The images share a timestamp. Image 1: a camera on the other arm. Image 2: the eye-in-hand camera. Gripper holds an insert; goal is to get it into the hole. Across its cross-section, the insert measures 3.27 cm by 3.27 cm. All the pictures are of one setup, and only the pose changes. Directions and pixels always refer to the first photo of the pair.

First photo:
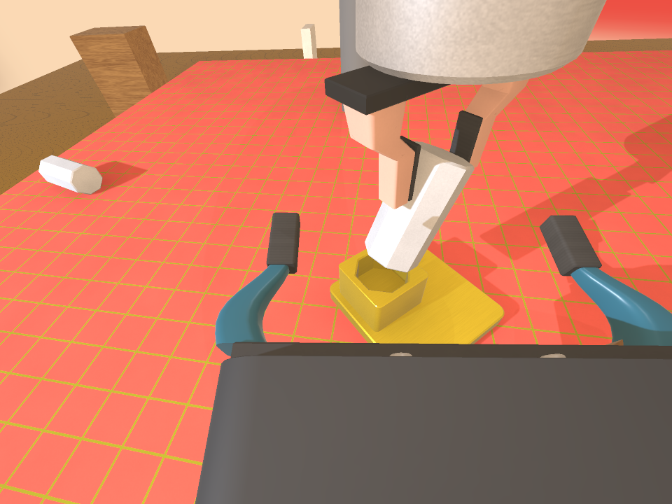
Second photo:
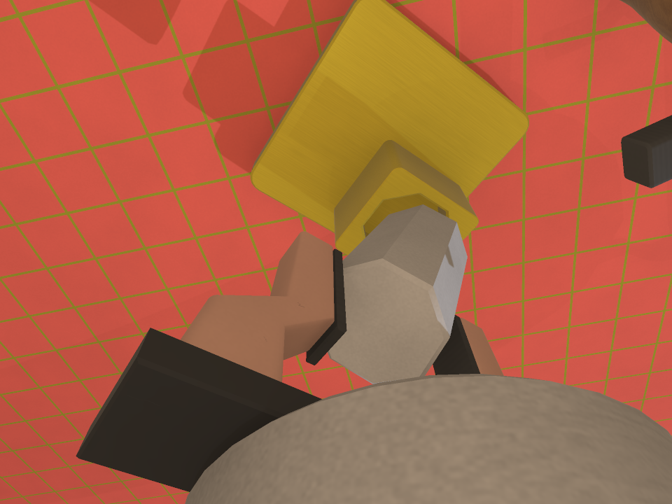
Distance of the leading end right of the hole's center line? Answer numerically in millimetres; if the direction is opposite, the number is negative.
3.7
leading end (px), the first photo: [389, 255]
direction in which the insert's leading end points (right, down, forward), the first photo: [-0.30, 0.80, 0.52]

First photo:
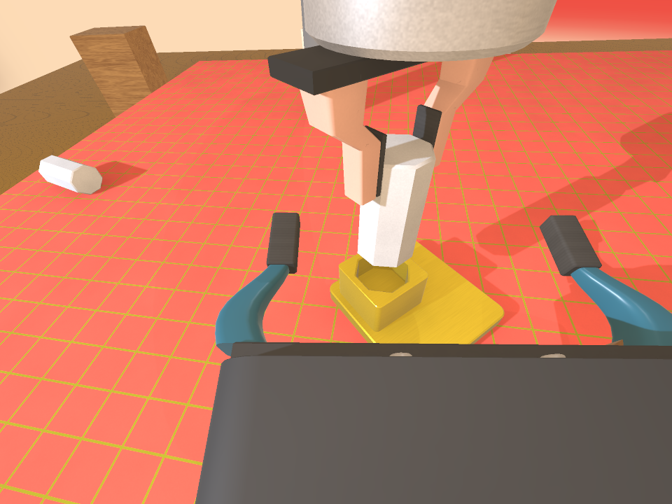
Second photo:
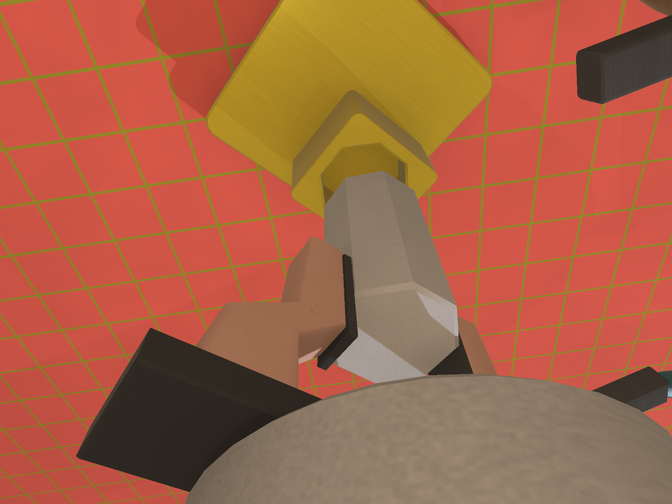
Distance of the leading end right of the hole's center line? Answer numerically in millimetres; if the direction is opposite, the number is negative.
-0.2
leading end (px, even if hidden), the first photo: [384, 248]
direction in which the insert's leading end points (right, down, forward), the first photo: [0.03, 0.70, 0.71]
